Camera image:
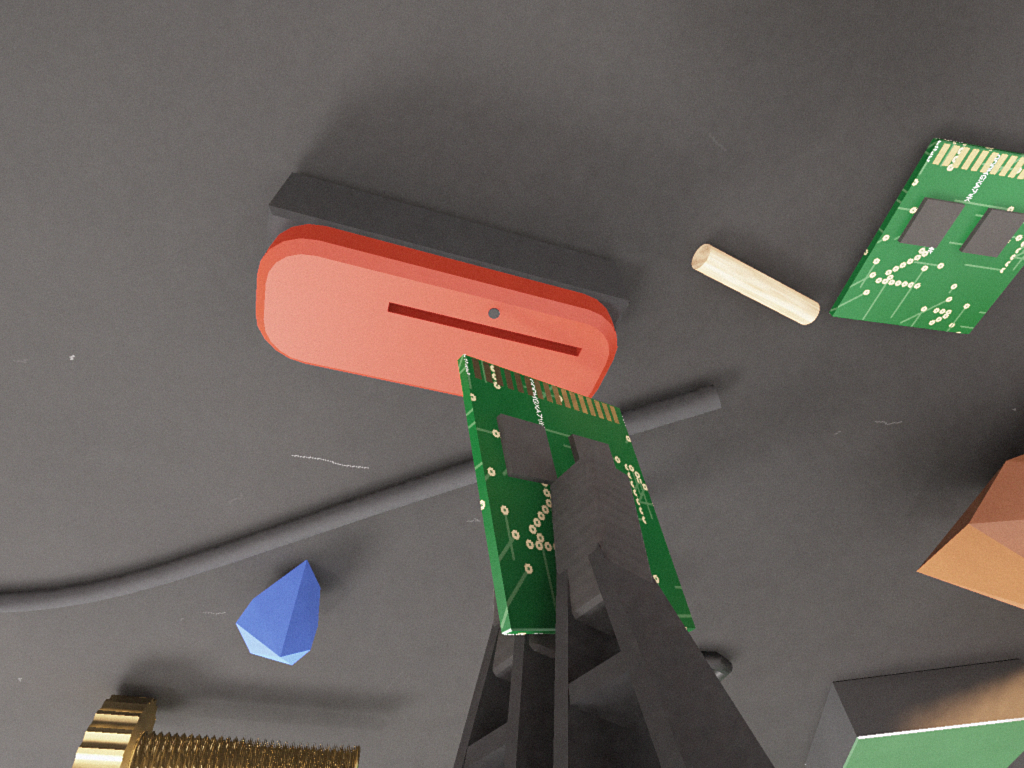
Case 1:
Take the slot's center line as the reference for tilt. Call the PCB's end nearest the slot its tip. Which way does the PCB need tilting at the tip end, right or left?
Right
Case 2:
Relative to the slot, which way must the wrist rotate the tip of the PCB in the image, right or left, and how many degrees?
Right, 7 degrees
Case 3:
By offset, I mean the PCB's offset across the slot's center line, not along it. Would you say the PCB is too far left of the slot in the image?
No
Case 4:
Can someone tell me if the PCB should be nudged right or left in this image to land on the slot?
It should be nudged left.
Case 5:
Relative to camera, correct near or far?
Near
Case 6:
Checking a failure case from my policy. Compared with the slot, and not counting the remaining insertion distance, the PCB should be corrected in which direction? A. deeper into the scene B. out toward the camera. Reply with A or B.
B
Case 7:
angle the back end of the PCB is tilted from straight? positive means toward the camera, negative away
-16°
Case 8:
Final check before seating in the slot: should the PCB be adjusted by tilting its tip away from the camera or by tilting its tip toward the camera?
It should be adjusted by tilting its tip 16° away from the camera.
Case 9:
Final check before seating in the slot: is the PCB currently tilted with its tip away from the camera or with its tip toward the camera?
It is tilted with its tip 16° toward the camera.
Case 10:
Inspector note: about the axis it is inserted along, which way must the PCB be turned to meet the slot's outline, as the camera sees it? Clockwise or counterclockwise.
counterclockwise
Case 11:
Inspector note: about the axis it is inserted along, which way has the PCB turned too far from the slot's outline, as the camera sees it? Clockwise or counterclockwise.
clockwise
